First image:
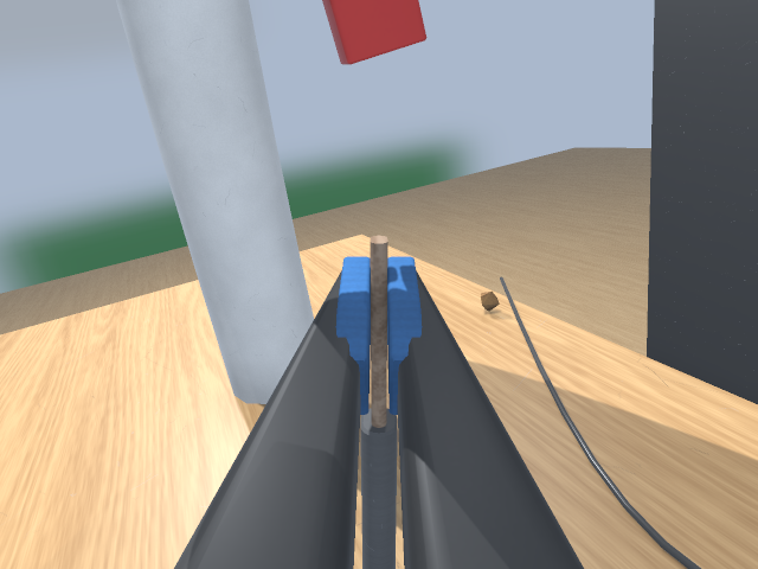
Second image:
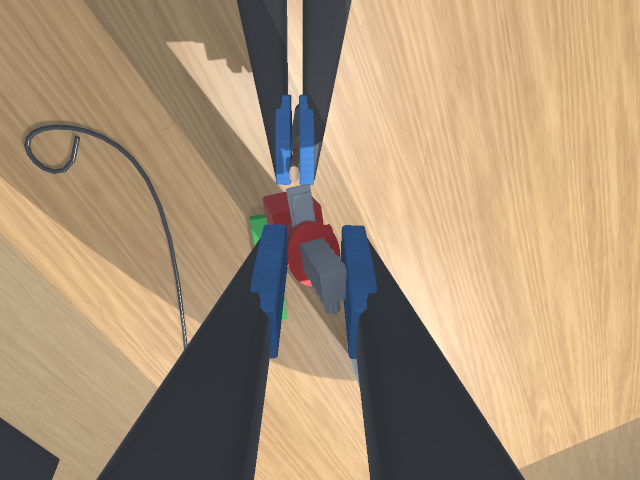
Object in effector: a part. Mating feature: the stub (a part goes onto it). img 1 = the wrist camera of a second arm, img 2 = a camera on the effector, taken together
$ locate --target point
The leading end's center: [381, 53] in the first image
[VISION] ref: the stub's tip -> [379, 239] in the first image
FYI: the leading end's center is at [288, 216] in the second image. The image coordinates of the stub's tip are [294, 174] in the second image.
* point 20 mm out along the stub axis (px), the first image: [379, 127]
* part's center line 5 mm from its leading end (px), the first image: [372, 21]
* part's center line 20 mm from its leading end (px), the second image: [305, 242]
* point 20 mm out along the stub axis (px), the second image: [291, 195]
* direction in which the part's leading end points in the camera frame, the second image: [-0.29, -0.38, 0.88]
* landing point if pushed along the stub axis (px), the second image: [293, 178]
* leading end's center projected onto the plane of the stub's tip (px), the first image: [380, 237]

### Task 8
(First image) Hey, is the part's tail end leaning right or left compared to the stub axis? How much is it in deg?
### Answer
16° left

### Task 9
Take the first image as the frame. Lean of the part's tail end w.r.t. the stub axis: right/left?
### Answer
left

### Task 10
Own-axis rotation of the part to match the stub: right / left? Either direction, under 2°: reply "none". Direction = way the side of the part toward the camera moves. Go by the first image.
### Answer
left

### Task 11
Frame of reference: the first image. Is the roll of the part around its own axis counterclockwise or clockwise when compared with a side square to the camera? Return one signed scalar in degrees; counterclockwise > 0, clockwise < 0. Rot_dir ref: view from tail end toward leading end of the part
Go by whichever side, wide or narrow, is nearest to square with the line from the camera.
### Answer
9

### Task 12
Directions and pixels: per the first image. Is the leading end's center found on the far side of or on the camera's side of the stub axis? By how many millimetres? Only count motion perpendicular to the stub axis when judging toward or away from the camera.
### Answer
1.6 mm to the far side

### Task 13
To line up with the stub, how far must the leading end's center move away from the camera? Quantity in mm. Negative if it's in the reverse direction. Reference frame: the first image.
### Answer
-1.6

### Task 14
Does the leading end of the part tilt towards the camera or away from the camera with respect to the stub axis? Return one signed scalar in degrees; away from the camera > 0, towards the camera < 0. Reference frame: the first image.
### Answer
6

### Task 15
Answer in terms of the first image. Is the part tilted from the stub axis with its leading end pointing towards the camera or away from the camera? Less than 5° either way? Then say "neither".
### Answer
away

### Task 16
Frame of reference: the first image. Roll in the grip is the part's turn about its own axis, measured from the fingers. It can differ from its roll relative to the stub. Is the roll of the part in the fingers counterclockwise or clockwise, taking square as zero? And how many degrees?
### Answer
9° counterclockwise

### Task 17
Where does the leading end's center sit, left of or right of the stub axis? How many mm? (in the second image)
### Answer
0.1 mm left
